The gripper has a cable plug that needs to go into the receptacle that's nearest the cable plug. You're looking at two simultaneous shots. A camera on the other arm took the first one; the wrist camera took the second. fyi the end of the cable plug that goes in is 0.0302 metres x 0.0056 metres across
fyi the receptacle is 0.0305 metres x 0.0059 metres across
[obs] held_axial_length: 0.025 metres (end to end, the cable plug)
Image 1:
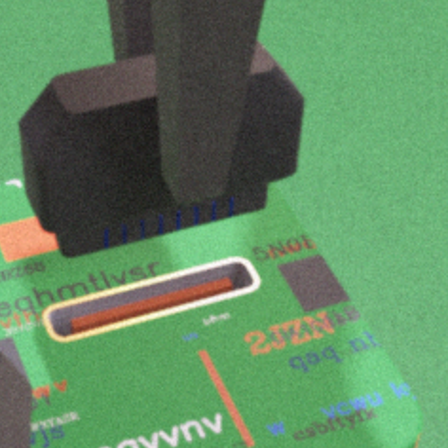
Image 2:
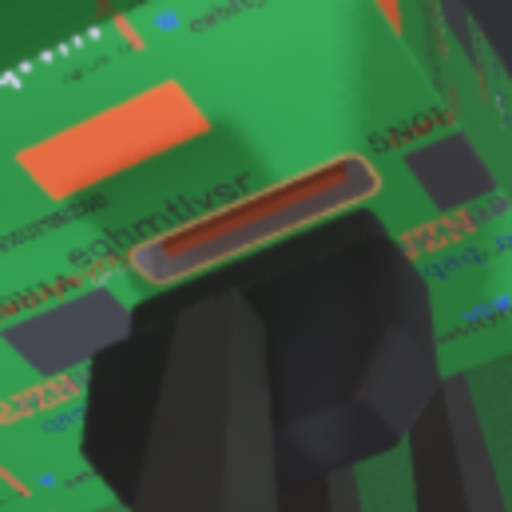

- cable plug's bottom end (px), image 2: [256, 271]
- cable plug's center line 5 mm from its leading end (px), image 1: [162, 194]
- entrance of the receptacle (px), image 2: [252, 220]
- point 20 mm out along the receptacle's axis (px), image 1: [153, 194]
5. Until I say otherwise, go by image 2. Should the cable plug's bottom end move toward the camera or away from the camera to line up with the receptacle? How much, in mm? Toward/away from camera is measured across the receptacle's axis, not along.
3.8 mm away
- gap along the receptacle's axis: 11.6 mm
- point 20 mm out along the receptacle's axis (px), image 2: [250, 355]
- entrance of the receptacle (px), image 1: [152, 298]
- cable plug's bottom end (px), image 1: [162, 221]
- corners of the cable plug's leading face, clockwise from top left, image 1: [51, 234], [254, 184], [270, 209], [63, 261]
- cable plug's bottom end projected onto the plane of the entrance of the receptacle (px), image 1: [161, 280]
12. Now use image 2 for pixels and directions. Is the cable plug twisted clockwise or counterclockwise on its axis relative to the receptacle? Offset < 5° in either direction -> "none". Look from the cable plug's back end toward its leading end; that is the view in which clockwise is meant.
none
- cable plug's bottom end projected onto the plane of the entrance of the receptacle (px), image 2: [257, 196]
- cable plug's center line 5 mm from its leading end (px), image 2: [256, 306]
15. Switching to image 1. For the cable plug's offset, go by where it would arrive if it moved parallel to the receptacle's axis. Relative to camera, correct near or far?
Near
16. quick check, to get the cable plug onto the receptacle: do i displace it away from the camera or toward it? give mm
toward the camera, 3.6 mm
